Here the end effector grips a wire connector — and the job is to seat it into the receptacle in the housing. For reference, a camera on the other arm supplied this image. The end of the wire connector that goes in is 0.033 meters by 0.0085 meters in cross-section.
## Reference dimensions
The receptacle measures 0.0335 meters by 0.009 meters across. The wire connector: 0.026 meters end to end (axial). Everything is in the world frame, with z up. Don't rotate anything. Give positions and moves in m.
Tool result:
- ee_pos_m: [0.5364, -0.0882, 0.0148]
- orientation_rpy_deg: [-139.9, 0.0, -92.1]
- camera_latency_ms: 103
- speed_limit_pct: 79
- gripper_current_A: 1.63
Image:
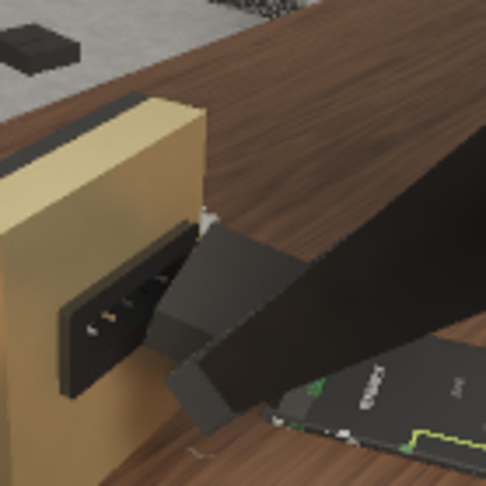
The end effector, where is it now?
[0.5364, -0.0882, 0.0148]
